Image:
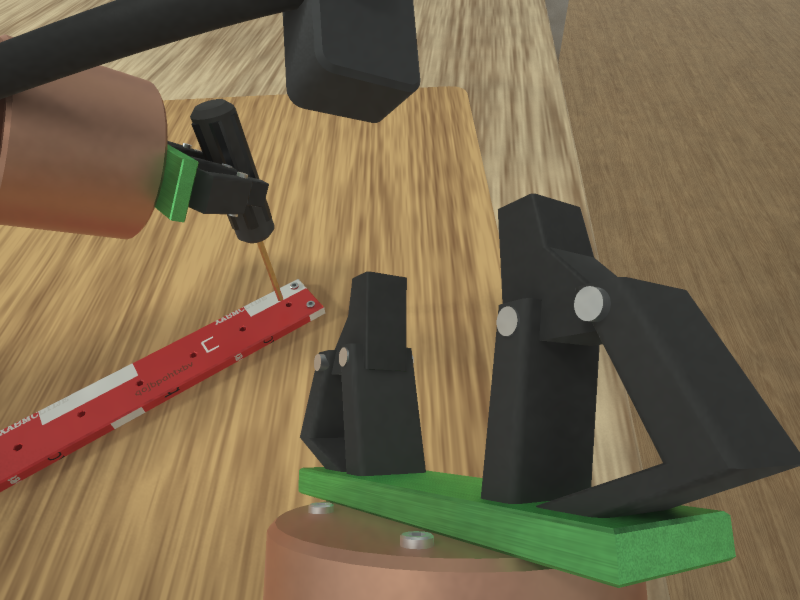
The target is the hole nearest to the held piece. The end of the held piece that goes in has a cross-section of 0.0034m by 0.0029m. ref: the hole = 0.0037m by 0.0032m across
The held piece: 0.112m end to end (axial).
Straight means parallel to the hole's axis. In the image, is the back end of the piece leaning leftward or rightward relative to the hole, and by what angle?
Leftward, 3.0°
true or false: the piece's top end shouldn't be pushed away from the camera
true
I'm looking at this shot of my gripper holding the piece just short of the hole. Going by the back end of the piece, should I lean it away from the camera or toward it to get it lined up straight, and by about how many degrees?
Toward the camera, 9.8°
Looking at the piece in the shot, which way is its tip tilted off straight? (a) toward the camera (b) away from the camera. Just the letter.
a
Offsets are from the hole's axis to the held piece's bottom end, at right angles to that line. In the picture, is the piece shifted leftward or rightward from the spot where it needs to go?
It's shifted leftward.
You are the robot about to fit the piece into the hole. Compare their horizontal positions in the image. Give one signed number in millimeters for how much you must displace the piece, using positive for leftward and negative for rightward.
-3.6 mm
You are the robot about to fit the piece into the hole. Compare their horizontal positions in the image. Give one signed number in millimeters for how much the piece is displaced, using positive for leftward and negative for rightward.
+3.6 mm
